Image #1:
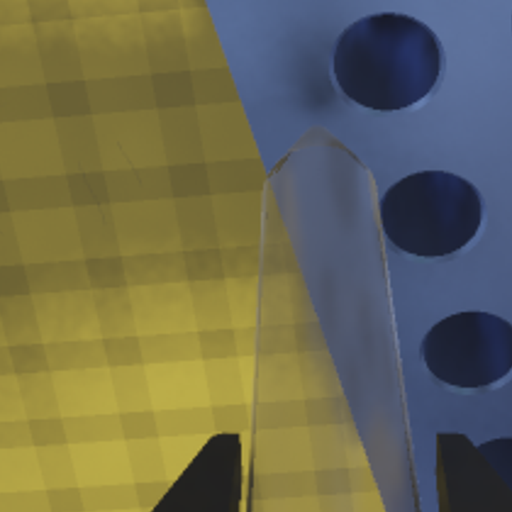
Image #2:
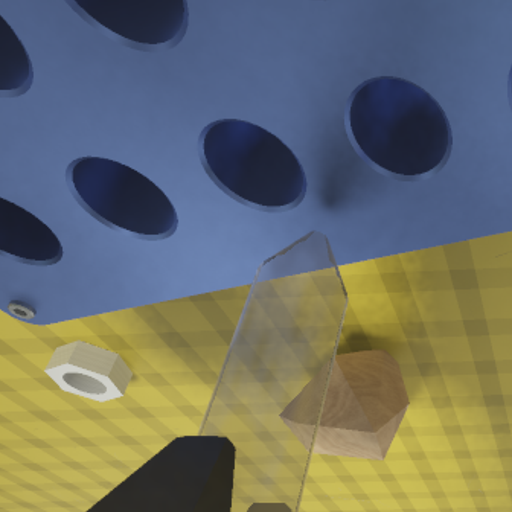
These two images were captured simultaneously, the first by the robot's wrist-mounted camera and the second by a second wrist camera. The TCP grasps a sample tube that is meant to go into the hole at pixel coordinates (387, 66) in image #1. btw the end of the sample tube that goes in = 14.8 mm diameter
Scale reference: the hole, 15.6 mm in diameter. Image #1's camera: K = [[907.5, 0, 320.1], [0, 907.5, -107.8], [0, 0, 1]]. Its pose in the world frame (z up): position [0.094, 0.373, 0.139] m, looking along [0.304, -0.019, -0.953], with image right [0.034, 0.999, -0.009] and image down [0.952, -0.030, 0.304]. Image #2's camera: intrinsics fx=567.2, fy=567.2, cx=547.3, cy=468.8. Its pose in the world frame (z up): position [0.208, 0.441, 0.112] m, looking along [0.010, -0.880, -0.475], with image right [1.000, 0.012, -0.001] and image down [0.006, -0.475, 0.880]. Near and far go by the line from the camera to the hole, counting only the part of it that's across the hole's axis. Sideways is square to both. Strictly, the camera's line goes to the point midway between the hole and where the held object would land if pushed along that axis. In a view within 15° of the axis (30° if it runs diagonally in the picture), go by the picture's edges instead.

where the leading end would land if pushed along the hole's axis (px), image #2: (323, 221)
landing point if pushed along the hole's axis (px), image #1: (317, 118)

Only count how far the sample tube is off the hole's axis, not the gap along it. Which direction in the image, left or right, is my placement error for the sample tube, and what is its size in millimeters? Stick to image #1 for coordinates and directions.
Left, 10.5 mm

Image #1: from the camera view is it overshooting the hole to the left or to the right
to the left
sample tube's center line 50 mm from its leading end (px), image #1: (331, 451)
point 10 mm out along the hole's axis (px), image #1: (391, 102)
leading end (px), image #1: (317, 136)
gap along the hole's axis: 4.8 mm
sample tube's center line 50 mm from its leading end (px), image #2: (248, 476)

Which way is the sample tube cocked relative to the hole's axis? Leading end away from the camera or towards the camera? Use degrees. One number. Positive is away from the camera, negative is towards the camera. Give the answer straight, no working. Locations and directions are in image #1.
-1

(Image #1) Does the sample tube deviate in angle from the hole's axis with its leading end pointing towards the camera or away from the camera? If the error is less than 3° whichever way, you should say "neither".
neither

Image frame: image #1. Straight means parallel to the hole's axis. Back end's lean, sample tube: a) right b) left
a
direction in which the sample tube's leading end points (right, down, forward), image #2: [-0.01, -0.86, 0.51]

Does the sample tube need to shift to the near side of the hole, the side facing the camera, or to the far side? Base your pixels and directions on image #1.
near

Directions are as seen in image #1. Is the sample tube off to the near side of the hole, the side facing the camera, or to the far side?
far
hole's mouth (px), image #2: (253, 169)
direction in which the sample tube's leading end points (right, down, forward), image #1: [-0.03, -0.31, 0.95]
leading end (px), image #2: (318, 239)
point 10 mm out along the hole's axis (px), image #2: (238, 207)

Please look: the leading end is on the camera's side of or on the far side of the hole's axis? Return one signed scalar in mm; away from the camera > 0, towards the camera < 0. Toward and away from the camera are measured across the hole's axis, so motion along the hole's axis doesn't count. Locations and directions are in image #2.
3.9

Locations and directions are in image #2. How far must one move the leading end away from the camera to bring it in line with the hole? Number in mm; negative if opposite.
-3.9
